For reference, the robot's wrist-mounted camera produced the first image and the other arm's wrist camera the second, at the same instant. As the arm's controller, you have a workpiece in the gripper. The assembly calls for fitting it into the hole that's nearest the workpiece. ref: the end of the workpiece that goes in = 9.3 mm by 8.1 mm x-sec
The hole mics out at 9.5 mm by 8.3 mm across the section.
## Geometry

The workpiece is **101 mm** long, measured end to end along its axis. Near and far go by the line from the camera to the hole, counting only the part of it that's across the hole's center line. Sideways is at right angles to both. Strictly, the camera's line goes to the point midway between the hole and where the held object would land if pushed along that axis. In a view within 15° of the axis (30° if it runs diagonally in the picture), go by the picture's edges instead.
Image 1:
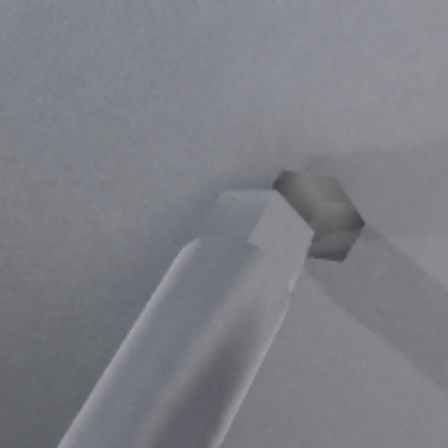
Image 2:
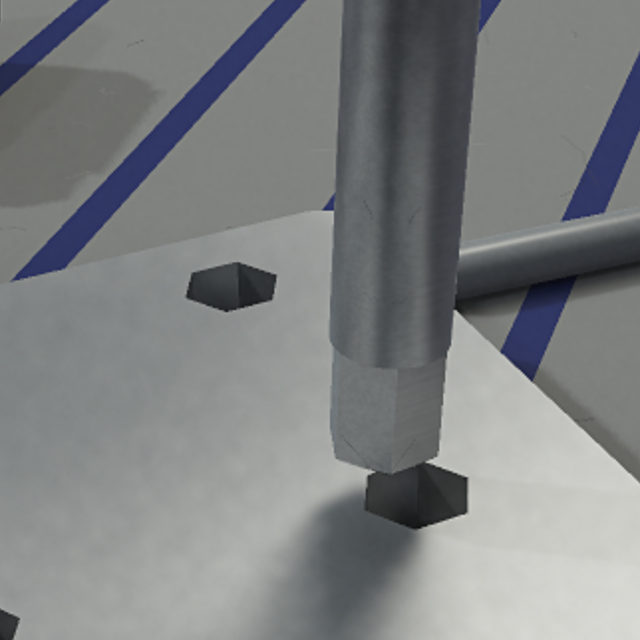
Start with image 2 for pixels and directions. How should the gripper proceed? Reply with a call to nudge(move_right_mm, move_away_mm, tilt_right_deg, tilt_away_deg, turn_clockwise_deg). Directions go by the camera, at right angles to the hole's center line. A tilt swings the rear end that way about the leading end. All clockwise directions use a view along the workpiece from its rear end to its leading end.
nudge(2.7, 0.7, -3, -2, 9)
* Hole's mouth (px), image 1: (312, 216)
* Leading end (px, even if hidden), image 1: (263, 230)
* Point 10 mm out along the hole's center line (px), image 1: (278, 269)
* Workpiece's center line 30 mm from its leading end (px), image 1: (158, 416)
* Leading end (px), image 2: (383, 446)
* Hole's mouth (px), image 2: (416, 493)
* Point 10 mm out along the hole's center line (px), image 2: (418, 390)
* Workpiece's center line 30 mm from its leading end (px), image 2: (406, 88)
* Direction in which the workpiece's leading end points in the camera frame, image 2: [-0.06, 0.83, 0.56]
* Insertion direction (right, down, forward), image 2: [-0.01, 0.81, 0.59]
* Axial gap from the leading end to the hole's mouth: 0.51 cm
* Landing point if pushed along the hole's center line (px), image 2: (382, 498)
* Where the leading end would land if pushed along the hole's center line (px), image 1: (281, 205)
